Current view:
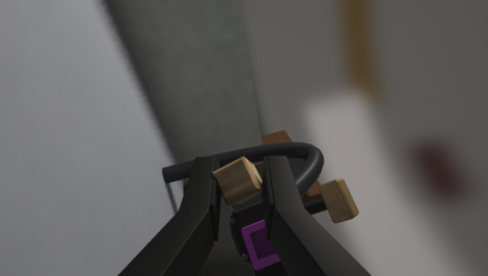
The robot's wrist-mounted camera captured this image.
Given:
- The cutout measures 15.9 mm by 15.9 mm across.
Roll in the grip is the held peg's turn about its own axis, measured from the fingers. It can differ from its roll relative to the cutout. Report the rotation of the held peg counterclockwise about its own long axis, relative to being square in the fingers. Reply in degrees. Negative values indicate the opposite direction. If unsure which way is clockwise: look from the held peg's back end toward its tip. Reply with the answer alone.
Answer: 25.2
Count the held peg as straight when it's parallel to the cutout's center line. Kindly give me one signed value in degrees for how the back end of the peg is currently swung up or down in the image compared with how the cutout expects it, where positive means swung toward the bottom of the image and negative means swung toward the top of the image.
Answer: +4.0°
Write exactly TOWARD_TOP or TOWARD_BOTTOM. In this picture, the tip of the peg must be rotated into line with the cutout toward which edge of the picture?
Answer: TOWARD_BOTTOM
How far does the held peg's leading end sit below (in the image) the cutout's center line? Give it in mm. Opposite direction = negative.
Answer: -31
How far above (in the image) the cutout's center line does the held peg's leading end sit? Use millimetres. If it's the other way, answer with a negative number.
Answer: 31
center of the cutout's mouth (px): (266,242)
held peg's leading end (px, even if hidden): (248,184)
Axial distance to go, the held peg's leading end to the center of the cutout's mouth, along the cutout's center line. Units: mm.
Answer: Can't tell exactly when looking along the axis: probably 21 to 37 mm. A look from the side would settle it.
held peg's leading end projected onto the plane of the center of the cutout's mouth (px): (247,189)
